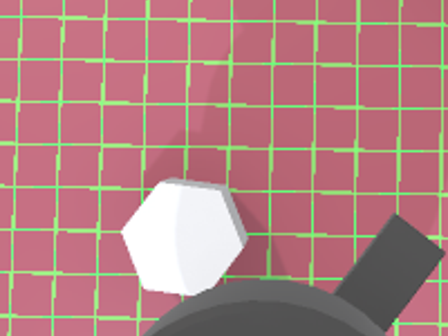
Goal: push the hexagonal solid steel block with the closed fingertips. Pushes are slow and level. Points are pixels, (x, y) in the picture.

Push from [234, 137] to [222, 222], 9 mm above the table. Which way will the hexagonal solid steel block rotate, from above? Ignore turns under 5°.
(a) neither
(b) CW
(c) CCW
b
